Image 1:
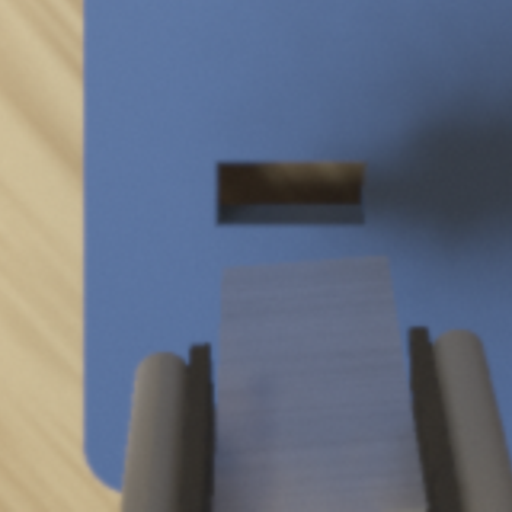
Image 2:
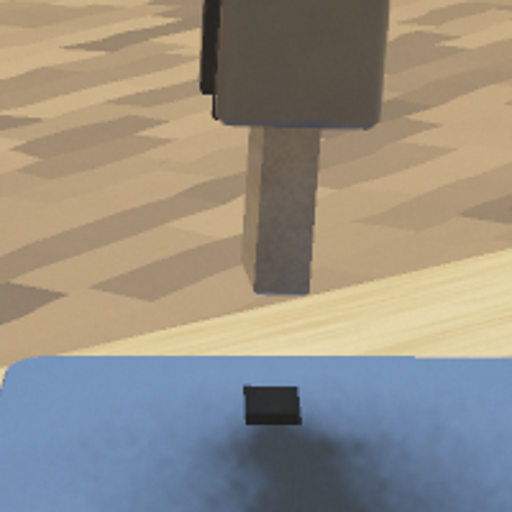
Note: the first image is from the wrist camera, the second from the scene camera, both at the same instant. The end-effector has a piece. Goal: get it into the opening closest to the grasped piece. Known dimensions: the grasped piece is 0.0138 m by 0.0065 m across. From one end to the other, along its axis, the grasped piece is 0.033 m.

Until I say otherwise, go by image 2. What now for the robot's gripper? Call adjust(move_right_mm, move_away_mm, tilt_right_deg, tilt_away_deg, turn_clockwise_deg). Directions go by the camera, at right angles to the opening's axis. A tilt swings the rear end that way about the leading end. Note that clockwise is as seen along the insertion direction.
adjust(-0.1, 0.8, -3, -1, 5)
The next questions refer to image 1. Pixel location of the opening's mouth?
(291, 193)
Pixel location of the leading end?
(306, 293)
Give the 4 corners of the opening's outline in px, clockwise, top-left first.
(216, 161), (367, 161), (364, 225), (215, 225)
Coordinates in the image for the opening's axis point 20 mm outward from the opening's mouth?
(299, 322)
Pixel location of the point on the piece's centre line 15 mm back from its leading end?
(313, 401)
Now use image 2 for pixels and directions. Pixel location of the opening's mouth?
(272, 404)
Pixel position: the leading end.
(274, 280)
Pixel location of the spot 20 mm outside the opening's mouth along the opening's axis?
(274, 245)
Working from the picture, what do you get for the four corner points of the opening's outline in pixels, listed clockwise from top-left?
(243, 385), (297, 386), (302, 424), (245, 424)
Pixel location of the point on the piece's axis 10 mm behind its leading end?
(279, 198)
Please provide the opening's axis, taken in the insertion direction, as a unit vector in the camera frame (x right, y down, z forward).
[0.02, 0.95, 0.30]
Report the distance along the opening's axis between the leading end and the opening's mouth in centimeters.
1.60 cm
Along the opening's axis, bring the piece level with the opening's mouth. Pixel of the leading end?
(272, 406)
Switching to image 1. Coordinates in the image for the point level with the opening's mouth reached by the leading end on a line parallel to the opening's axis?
(299, 193)
